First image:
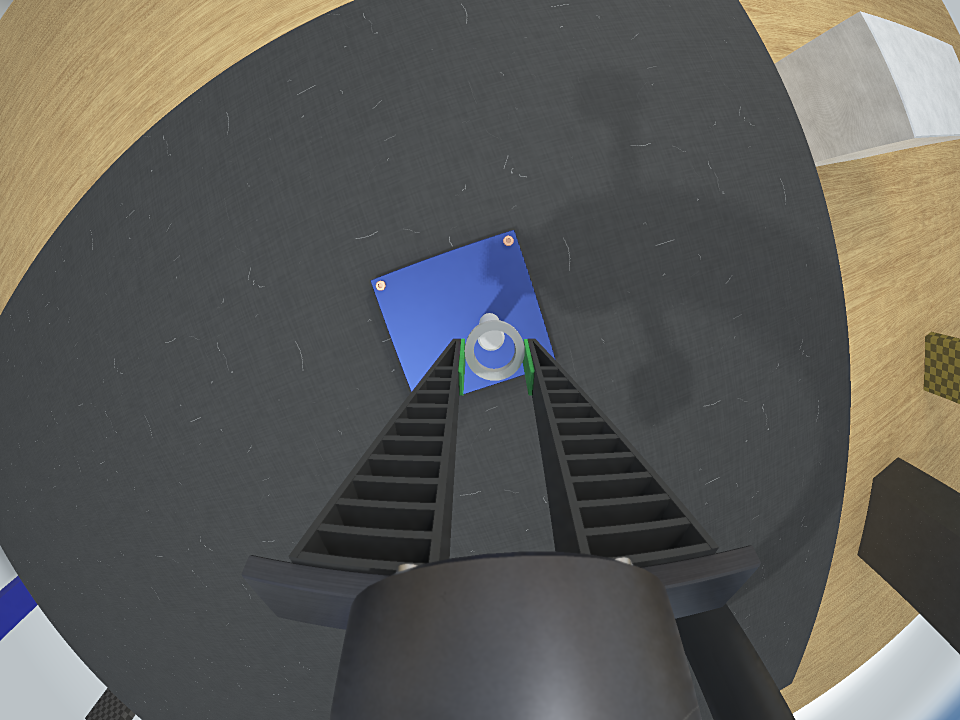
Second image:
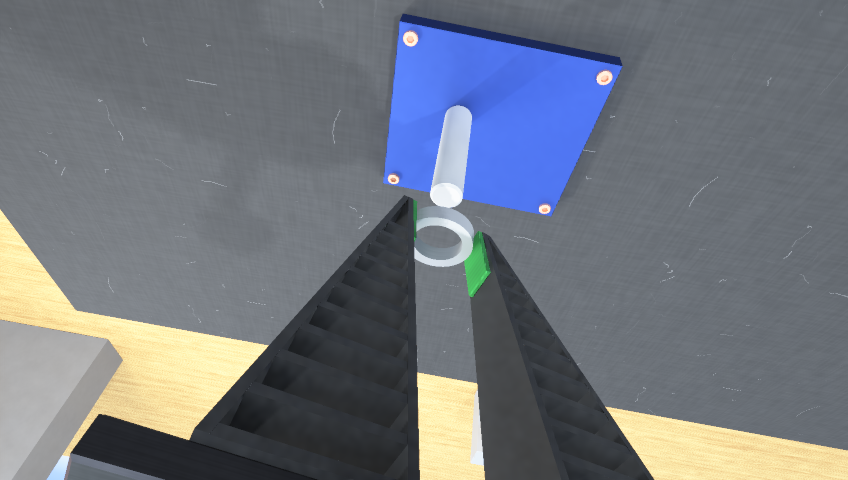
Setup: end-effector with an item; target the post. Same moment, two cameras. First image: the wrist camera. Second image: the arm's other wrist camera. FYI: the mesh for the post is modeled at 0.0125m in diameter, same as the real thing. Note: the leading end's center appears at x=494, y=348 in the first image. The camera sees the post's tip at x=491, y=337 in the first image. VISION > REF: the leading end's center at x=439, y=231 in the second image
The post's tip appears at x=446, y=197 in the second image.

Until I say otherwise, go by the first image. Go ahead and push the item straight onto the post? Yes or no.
Yes. It's lined up and straight, so push it straight on.
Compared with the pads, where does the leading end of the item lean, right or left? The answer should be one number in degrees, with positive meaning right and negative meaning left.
0.0
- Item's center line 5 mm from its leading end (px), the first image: x=494, y=351
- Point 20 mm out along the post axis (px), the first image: x=491, y=345
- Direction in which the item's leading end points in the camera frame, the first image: [0.00, -0.21, 0.98]
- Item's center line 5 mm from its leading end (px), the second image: x=437, y=241
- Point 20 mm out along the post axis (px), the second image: x=440, y=234
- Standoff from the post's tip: 20.1 mm
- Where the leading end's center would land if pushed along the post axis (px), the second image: x=445, y=193
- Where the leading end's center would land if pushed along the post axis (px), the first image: x=493, y=340
